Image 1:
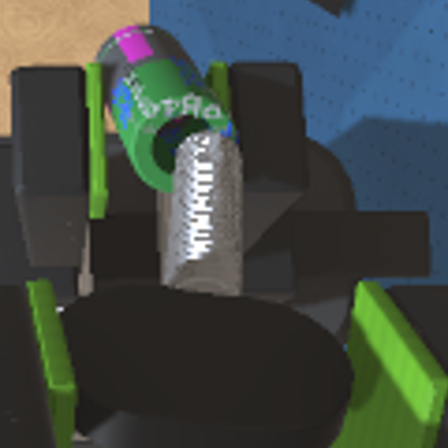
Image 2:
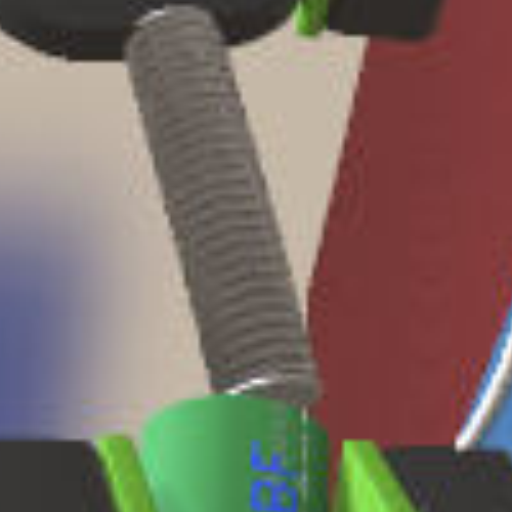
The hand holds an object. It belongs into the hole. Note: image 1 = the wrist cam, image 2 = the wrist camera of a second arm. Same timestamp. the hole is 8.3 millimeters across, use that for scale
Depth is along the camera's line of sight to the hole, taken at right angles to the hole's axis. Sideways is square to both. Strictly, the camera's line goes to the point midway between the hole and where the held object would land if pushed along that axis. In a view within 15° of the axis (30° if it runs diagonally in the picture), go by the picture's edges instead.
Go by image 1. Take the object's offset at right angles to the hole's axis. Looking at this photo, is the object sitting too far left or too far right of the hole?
It's sitting too far right.
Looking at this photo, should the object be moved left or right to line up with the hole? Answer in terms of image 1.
It should be moved left.
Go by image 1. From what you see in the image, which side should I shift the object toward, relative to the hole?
The left
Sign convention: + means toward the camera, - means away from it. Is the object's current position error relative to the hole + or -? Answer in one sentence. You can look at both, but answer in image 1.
The error is -.
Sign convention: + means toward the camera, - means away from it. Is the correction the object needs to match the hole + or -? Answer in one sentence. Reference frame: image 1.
The correction is +.
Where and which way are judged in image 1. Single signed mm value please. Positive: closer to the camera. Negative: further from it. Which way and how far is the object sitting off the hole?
-1.6
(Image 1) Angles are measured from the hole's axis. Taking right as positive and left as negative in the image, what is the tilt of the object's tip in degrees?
14.6°
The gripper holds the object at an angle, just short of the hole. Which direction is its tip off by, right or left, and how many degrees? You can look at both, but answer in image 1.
Right, 14.6 degrees
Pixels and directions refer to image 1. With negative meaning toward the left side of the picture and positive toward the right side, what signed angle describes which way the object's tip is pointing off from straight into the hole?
+14.6°
